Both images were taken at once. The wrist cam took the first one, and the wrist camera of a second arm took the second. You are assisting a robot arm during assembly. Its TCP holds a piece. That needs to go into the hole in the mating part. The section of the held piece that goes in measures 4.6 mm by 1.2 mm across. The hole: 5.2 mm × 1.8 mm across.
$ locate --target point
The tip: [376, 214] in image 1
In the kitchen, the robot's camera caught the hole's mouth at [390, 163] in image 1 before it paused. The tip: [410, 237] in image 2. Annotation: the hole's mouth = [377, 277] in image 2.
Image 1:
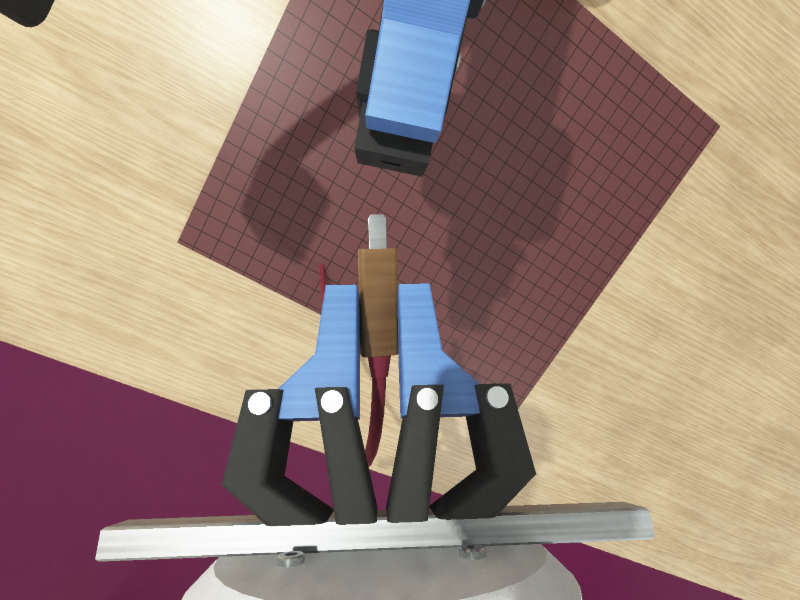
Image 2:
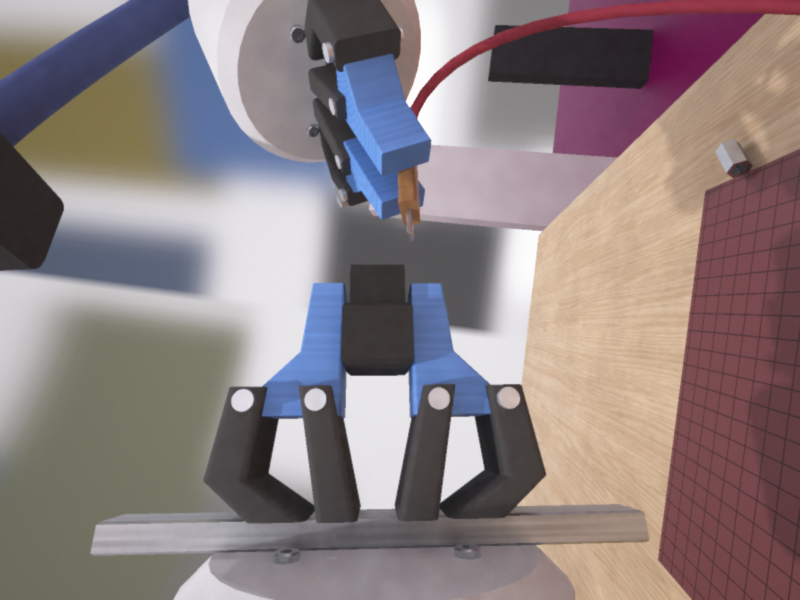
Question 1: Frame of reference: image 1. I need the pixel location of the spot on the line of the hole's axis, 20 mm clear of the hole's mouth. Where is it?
[374, 249]

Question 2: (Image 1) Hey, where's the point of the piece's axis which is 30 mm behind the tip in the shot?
[378, 330]

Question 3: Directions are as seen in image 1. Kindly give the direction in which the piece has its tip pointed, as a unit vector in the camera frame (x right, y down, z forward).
[-0.01, -0.99, -0.11]

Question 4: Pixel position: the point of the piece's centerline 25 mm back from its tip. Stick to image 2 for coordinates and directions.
[408, 172]

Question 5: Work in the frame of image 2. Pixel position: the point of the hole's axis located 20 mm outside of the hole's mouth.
[377, 210]

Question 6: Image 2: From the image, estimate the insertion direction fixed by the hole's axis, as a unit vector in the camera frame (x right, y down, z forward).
[0.01, 0.95, -0.32]

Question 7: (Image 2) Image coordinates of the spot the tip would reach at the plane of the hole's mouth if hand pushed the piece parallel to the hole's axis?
[411, 275]

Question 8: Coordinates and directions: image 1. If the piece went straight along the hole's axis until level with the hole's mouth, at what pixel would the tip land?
[384, 171]

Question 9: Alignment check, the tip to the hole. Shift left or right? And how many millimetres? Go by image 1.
Right, 1 mm

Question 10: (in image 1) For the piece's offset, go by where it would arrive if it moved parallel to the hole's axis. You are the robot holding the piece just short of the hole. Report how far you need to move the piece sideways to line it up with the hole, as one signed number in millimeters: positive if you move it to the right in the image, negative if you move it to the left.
+1 mm

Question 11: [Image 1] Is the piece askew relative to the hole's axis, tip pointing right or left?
Left

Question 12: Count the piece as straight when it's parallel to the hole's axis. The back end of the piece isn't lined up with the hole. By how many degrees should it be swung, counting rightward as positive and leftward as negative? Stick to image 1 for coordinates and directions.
-12°

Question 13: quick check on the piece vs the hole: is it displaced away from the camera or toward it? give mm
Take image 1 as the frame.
away from the camera, 9 mm

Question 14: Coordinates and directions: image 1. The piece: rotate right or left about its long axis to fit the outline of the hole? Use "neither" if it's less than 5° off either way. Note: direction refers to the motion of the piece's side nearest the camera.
Left

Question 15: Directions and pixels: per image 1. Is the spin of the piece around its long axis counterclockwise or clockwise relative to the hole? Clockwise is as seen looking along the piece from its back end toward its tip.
Clockwise
